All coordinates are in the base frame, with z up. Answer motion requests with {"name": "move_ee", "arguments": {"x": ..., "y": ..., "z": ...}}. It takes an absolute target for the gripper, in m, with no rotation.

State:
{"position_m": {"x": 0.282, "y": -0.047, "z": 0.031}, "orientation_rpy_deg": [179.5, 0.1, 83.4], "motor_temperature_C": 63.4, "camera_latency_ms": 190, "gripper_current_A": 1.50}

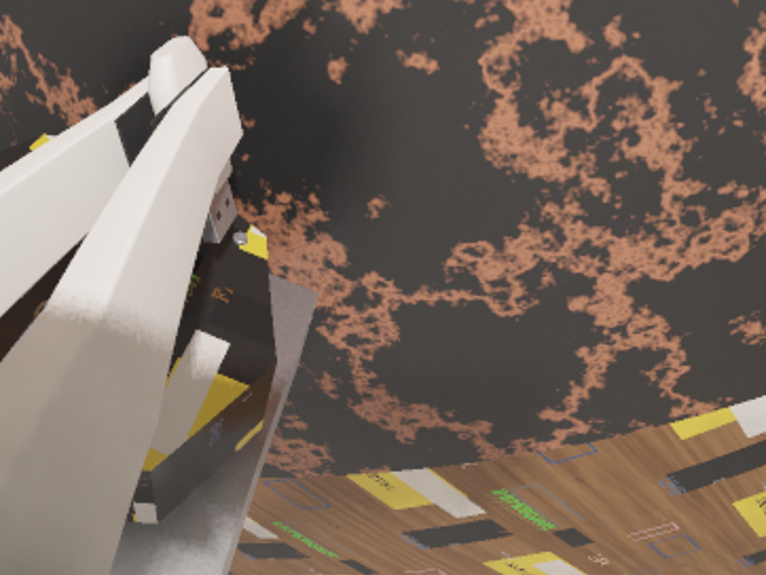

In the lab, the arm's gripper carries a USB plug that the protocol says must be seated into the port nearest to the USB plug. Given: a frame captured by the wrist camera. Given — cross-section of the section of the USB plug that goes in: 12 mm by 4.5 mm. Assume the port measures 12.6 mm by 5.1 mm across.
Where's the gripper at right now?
{"x": 0.282, "y": -0.047, "z": 0.031}
